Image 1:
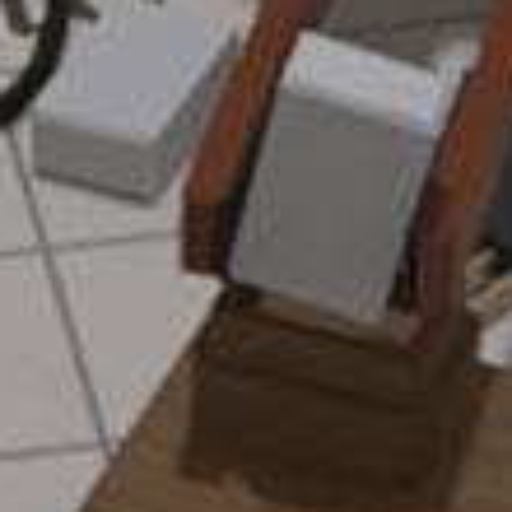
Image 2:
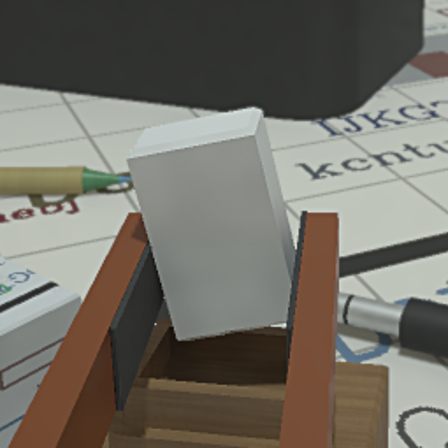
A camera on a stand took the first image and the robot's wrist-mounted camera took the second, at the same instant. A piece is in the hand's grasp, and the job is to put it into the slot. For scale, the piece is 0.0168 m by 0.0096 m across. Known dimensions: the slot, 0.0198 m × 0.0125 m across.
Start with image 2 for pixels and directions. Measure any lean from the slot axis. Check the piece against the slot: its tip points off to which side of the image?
Right

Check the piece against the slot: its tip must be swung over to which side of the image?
Left

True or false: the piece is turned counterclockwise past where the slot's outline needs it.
True

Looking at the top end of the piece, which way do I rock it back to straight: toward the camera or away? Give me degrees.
Toward the camera, 2°

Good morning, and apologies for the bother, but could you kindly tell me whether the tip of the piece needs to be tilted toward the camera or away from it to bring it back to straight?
Away

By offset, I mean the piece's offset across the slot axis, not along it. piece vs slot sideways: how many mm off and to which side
2.9 mm, right

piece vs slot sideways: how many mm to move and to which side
2.9 mm, left

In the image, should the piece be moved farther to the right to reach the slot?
No

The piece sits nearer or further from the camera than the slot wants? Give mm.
Further, 3.2 mm.
